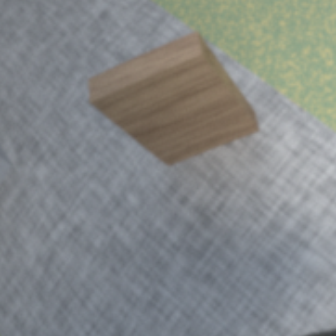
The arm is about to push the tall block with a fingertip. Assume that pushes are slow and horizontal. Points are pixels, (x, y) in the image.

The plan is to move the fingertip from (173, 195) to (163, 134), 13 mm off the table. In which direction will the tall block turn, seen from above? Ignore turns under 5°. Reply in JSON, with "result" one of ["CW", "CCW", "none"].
{"result": "CW"}
